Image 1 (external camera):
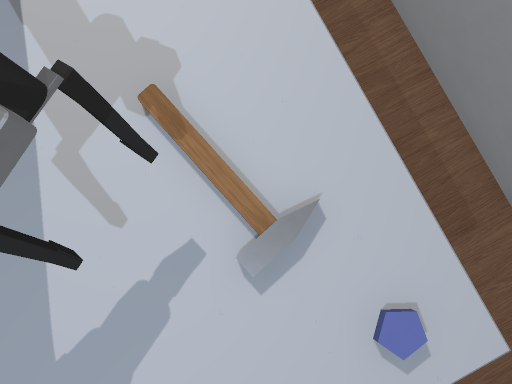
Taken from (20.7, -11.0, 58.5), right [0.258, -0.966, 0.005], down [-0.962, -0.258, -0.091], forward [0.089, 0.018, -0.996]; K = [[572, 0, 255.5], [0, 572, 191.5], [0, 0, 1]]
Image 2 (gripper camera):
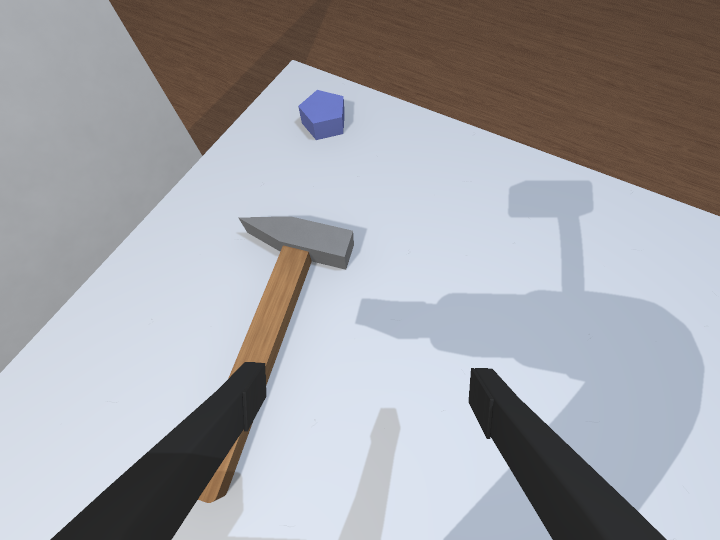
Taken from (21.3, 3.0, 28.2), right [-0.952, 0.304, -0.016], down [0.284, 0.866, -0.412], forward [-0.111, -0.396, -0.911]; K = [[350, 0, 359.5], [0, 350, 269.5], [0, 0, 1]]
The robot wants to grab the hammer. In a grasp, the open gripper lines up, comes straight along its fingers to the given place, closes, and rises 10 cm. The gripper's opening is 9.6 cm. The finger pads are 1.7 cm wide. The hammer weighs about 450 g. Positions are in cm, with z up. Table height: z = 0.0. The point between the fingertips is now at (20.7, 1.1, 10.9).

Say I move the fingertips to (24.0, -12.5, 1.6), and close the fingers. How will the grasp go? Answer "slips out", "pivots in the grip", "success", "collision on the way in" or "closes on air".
collision on the way in

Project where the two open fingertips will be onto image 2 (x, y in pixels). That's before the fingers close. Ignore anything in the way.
(224, 249) and (335, 251)

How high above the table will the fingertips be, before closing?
1.6 cm
